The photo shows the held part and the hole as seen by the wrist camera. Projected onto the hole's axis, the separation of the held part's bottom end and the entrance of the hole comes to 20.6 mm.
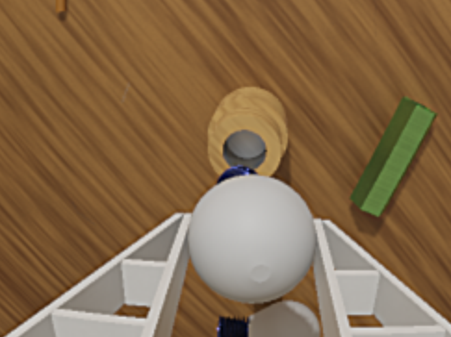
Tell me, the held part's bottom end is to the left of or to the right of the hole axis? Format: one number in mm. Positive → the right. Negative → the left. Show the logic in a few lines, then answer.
Leading end at (239, 186), hole at (244, 151)
Gap along the axis ≈ 20.6 mm
Pushed straight in, it lands at (244, 158)
Its miss has a component of 1.6 px to the right
Scale that way ≈ 3.47 px/mm
Offset = 1.6 / 3.47 = 0.5 mm
Final answer: +0.5
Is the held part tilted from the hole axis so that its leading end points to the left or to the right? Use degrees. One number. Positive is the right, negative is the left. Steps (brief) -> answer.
Leading end at (239, 186)
30 mm back along its center line: (253, 246)
If it were straight, that would be at (227, 246)
The difference has a component of 25.6 px to the right
At about 5.17 px/mm, that's 25.6 / 5.17 = 5.0 mm
Its tail end leans asin(5.0 / 30) = 10° that way, so its leading end points to the left
Final answer: -10
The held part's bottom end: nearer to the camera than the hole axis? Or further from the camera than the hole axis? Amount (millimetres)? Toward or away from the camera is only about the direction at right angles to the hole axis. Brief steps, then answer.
Leading end at (239, 186), hole at (244, 151)
Gap along the axis ≈ 20.6 mm
Pushed straight in, it lands at (244, 158)
Its miss has a component of 7.6 px further from the camera
Scale that way ≈ 3.27 px/mm
Offset = 7.6 / 3.27 = 2.3 mm
Final answer: further, 2.3 mm
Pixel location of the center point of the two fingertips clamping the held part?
(252, 232)
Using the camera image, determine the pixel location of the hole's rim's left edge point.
(222, 146)
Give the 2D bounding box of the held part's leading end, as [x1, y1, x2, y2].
[216, 165, 261, 207]
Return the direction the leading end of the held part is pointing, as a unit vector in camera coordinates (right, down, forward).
[-0.16, -0.31, 0.94]
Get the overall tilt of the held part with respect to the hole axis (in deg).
10°
